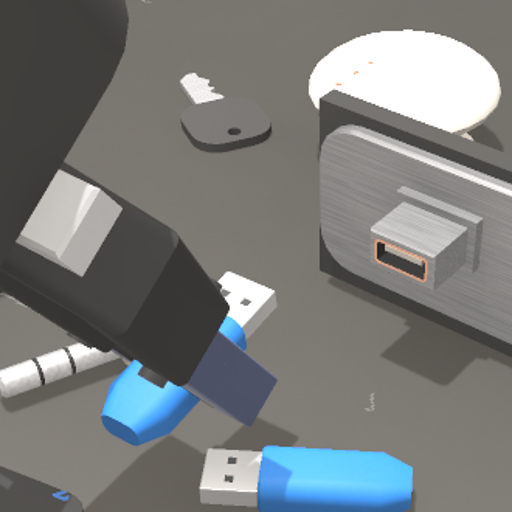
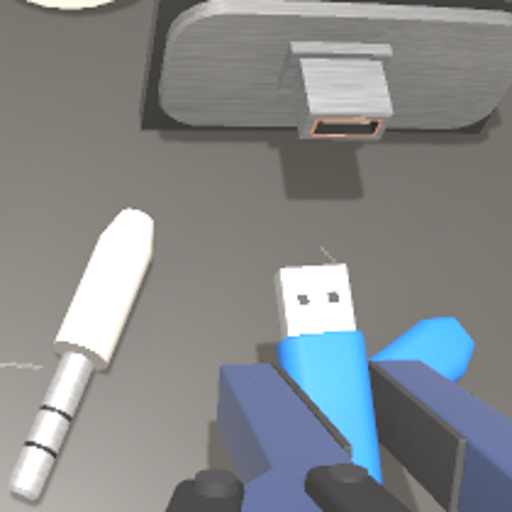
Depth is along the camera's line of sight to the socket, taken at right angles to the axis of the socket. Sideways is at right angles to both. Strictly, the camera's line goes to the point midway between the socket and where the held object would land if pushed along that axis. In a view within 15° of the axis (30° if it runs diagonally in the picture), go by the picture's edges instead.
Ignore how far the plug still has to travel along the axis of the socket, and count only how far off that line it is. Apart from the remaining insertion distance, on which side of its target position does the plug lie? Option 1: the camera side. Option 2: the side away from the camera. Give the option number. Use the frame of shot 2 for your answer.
1
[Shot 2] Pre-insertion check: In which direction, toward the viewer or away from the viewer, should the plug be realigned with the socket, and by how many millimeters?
Away from the viewer, 11 mm
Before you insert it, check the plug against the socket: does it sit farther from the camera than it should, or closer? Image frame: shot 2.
Closer
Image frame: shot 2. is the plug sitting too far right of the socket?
no
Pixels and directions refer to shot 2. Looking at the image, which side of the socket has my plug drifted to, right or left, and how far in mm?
Left, 11 mm
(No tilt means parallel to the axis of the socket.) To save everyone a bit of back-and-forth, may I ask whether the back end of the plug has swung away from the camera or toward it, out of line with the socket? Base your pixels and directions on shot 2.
Away
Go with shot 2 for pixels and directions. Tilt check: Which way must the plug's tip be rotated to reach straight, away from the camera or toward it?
The tip must be rotated 9° away from the camera.
